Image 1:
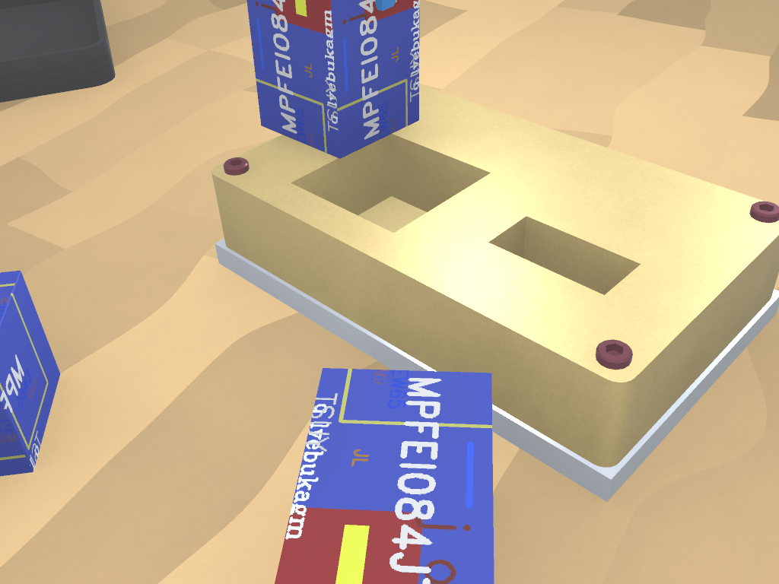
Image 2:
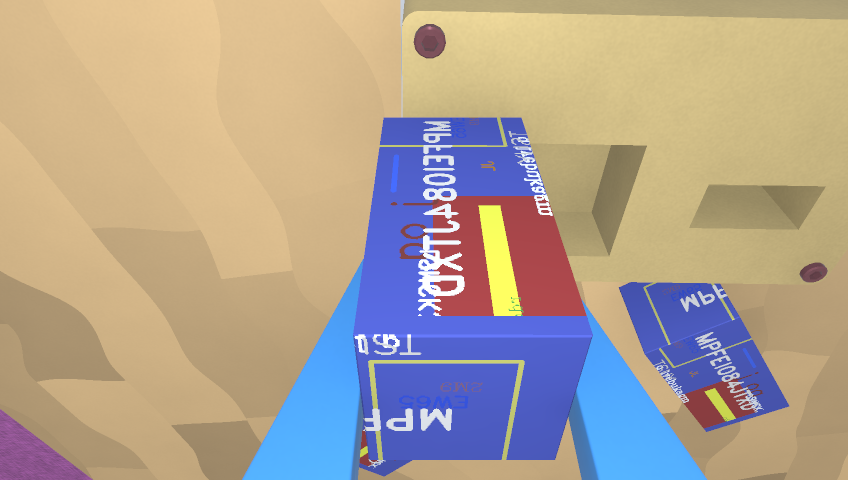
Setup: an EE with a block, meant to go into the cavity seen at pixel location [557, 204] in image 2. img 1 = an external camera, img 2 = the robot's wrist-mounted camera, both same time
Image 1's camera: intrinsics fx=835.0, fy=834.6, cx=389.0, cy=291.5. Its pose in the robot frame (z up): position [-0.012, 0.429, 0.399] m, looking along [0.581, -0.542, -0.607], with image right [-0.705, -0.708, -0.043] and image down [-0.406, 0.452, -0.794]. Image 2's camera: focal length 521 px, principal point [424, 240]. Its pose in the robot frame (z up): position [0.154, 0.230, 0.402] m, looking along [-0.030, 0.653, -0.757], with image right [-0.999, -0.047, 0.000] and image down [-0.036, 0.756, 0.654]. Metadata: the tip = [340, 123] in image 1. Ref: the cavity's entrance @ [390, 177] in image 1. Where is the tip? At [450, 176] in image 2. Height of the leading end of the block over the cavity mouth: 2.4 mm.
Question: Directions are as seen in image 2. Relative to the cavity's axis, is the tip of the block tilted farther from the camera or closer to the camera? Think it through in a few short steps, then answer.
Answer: Tip at [450, 176]
50 mm back along its center line: [462, 343]
If it were straight, that would be at [462, 351]
The difference has a component of 7.7 px closer to the camera
At about 4.01 px/mm, that's 7.7 / 4.01 = 1.9 mm
Its back end leans asin(1.9 / 50) = 2° that way, so its tip points farther from the camera
Final answer: Farther
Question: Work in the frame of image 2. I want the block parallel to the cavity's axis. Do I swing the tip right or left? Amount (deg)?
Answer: Right, 1°
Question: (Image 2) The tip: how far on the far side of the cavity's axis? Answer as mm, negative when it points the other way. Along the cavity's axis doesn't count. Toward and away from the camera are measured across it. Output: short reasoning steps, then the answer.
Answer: Image 2: tip at [450, 176], cavity at [557, 204]
Image 1: tip at [340, 123], cavity at [390, 177]
Let g be the gap along the axis, d the offset away from image 2's camera, and s the offset to the right in image 2
s ≈ -23.6 mm
In image 2 it looks -13.9 mm out along the axis: 0.63 g + 0.77 d + 0.11 s = -13.9
In image 1 it looks 14.9 mm out along the axis: 0.87 g - 0.43 d - 0.24 s = 14.9
Solving: g = 2.4 mm, d = -16.6 mm
Final answer: -16.6
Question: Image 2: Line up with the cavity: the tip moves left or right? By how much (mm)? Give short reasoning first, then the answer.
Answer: Tip at [450, 176], cavity at [557, 204]
Gap along the axis ≈ 2.4 mm
Pushed straight in, it lands at [449, 170]
Its miss has a component of 98.9 px left
Scale that way ≈ 4.19 px/mm
Offset = 98.9 / 4.19 = 23.6 mm
Final answer: Right, 23.6 mm
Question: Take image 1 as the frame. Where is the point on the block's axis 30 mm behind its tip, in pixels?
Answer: [334, 9]
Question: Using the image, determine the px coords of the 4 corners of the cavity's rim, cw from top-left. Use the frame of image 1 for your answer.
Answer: [290, 182], [388, 132], [490, 172], [393, 233]
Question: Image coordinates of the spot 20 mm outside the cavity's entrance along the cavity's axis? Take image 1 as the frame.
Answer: [387, 100]
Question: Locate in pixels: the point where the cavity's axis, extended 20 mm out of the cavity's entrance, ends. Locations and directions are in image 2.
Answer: [575, 259]
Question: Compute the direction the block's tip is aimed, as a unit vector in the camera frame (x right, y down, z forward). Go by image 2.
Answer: [0.00, -0.62, 0.78]
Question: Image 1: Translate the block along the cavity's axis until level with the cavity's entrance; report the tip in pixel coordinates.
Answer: [341, 131]
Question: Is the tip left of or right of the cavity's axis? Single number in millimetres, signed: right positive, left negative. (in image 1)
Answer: -11.8
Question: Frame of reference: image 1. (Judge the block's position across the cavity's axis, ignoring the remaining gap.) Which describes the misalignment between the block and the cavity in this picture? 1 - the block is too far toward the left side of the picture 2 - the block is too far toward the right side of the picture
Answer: 1
